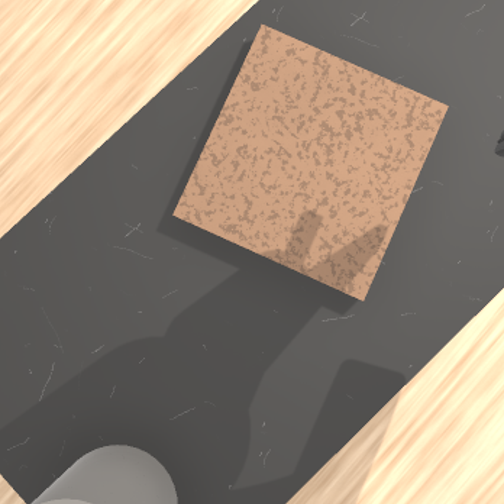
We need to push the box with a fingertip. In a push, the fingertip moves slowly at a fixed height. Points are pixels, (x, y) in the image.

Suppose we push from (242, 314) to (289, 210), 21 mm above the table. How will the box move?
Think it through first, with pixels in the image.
In the image, it goes mostly up.
The center of mass is at (312, 162).
The push's line passes through the center of mass.
Pushing up, through the center of mass, slides it with almost no turn.
Answer: It slides along with almost no turn.
